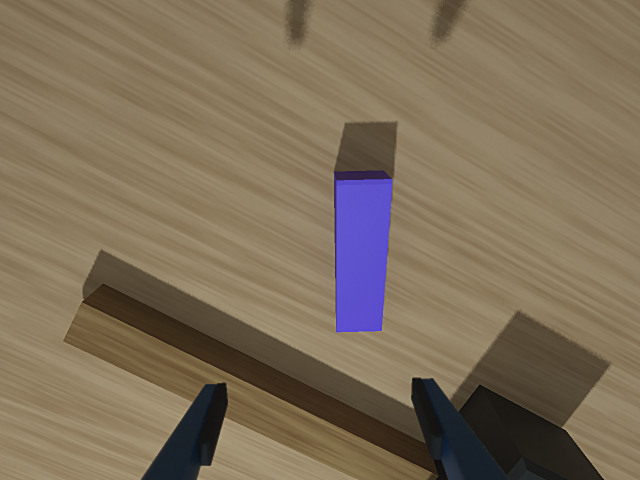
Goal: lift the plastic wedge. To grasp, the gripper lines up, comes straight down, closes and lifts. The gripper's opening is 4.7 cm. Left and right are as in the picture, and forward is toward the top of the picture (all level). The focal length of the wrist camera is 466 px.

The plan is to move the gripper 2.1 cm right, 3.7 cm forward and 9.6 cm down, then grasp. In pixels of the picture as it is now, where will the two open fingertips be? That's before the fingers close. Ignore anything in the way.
(310, 185) and (419, 183)

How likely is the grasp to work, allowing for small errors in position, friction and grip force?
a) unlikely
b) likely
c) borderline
b

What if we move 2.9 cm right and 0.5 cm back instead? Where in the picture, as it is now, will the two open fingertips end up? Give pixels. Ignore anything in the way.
(341, 408) and (521, 403)

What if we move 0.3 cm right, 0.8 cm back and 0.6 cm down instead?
(244, 405) and (416, 401)
